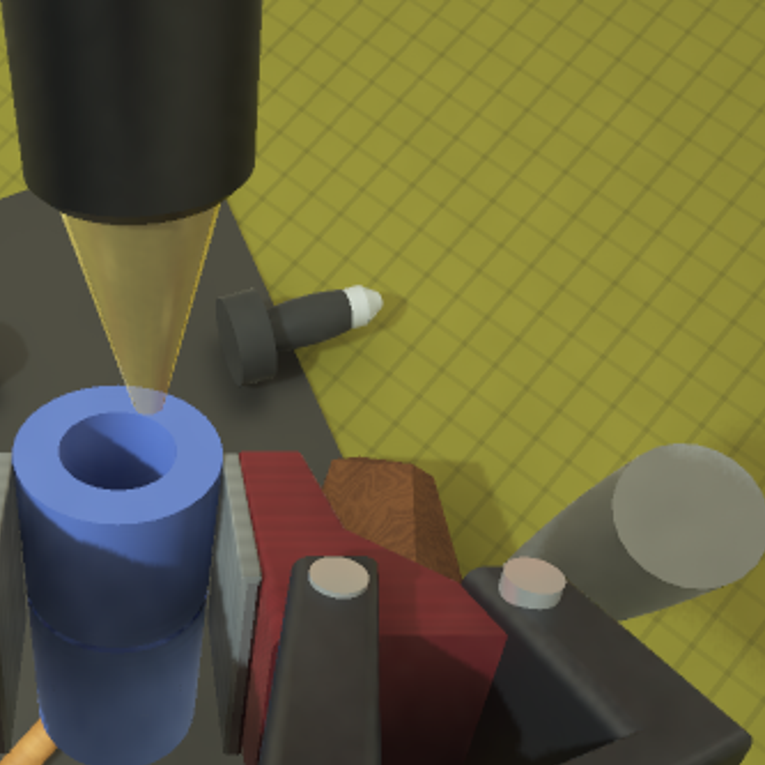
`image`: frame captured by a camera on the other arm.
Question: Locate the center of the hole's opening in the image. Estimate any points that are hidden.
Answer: (117, 449)
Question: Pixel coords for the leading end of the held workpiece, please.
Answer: (148, 406)
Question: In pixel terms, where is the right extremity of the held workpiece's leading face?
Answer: (163, 405)
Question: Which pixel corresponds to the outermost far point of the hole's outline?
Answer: (118, 412)
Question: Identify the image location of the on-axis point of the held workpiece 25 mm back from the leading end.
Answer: (133, 53)
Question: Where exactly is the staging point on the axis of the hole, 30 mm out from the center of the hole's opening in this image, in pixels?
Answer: (118, 145)
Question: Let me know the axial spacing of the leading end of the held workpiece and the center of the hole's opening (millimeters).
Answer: 16 mm
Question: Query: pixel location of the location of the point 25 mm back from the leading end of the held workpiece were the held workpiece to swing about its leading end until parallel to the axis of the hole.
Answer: (160, 58)
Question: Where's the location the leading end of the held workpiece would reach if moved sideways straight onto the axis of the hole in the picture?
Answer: (118, 312)
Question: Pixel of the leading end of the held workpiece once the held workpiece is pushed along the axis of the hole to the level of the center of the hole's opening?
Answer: (143, 544)
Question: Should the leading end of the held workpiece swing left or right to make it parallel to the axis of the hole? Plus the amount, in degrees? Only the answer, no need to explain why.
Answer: left, 3.5°
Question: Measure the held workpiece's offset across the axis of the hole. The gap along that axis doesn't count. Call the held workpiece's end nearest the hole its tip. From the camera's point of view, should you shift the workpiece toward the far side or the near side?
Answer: The far side
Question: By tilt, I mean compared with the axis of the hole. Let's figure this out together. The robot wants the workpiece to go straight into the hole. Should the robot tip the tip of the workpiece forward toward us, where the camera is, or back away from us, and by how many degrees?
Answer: Back away from us, 2.2 degrees.
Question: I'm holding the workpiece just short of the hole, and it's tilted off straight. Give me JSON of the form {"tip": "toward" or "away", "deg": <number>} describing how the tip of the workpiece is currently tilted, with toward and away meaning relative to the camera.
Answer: {"tip": "toward", "deg": 2.2}
